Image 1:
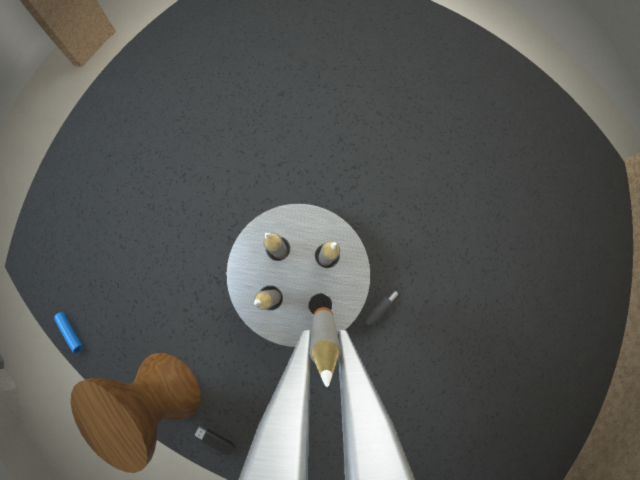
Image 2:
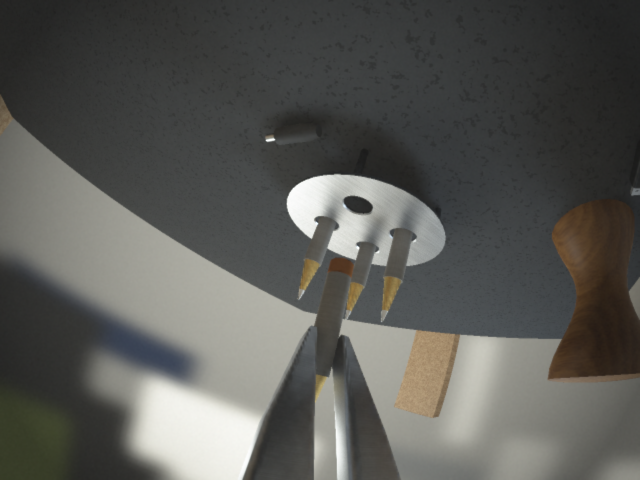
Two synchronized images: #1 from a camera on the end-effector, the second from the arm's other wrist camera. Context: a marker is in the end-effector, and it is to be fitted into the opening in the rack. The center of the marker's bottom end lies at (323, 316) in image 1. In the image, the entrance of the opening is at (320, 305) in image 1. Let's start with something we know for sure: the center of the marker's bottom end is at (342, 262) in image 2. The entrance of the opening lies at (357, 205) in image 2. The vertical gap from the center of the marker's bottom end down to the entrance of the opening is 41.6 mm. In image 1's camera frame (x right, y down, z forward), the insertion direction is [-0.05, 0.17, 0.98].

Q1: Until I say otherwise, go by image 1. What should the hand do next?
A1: Tilt the marker's rear end 3 degrees right and 7 degrees up in the image, pivoting on its leading end. Move the marker 4 mm up in the image. Then guide it straight in.
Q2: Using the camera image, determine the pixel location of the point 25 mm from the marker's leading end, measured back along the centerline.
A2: (324, 327)
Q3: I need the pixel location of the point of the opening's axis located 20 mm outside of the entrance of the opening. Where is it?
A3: (321, 307)
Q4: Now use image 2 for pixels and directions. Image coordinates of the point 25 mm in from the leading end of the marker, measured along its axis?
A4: (332, 303)
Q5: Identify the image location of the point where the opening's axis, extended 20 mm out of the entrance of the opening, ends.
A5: (349, 232)
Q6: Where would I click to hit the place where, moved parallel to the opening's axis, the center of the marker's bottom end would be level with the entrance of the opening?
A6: (361, 203)
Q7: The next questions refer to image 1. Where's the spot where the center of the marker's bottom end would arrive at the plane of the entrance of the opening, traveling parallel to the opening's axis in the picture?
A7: (320, 310)
